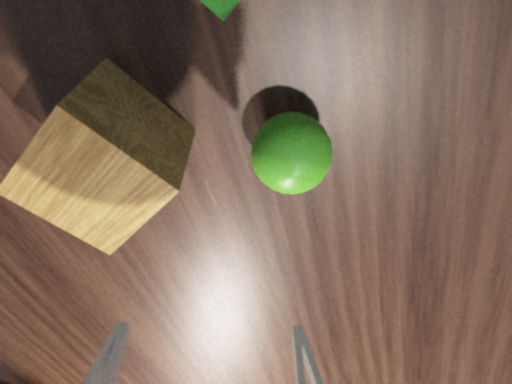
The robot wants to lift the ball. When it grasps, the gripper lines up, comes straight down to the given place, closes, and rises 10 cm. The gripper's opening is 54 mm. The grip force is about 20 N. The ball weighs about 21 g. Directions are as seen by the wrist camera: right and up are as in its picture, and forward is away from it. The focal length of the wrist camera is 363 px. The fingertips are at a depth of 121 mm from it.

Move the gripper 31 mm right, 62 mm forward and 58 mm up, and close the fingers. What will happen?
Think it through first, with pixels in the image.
Open fingertips: (233, 164) and (340, 168)
Their height above the table: 24 mm
Way in: clear.
The fingers overlap it by 16 mm from their tips.
Width at the pads: 38 mm
Once gripped, the pads press on it about 15° from head-on.
Weight: about 21 g
Center of mass: (291, 153), 6 mm horizontally from the middle of where it's gripped
The pads can hold that.
Answer: It's held firmly, and lifts cleanly.

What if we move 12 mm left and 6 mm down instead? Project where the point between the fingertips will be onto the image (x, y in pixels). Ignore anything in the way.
(176, 346)

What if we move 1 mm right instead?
(213, 328)
